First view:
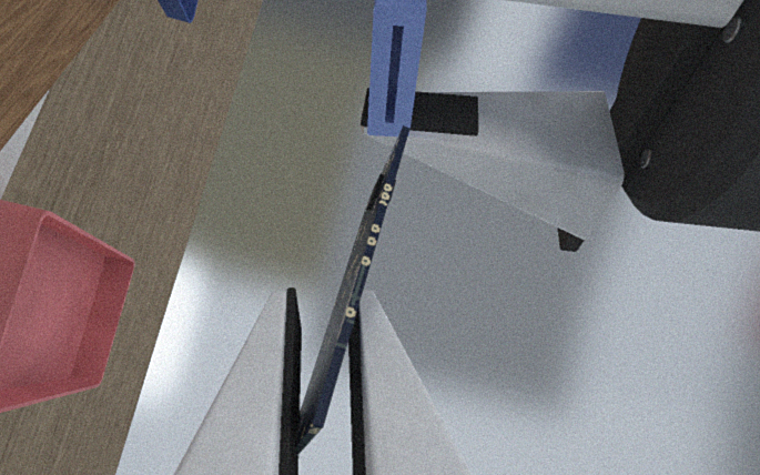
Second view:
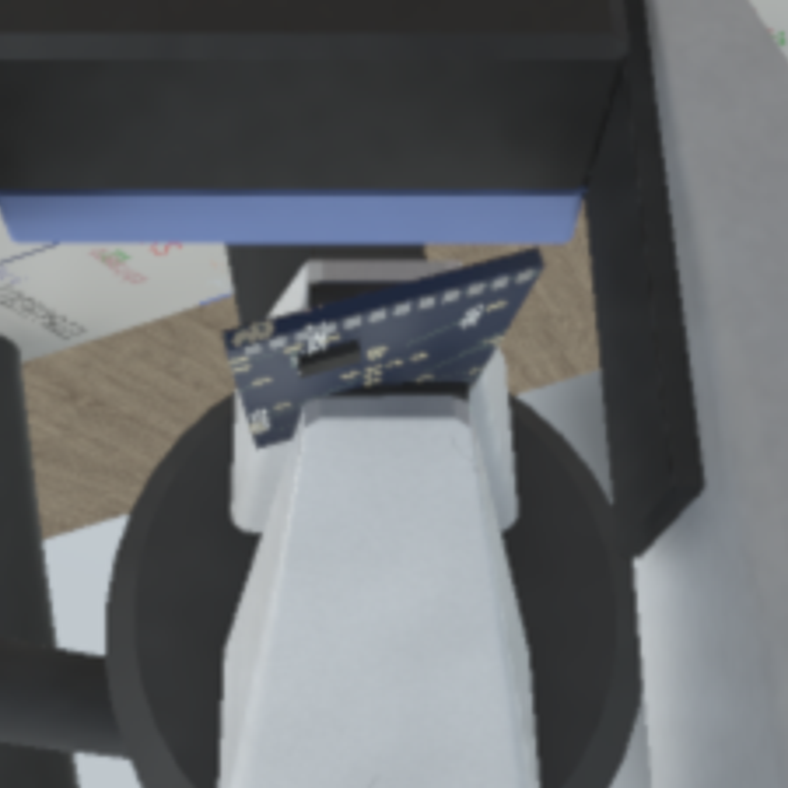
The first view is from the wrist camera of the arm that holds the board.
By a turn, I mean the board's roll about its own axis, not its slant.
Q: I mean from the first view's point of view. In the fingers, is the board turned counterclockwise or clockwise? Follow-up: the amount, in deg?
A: clockwise, 15°

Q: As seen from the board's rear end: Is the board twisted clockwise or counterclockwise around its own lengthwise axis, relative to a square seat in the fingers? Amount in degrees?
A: clockwise, 15°

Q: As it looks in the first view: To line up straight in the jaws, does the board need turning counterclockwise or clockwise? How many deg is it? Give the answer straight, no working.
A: counterclockwise, 15°

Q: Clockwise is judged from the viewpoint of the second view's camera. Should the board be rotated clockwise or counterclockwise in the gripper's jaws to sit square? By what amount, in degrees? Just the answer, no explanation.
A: clockwise, 15°
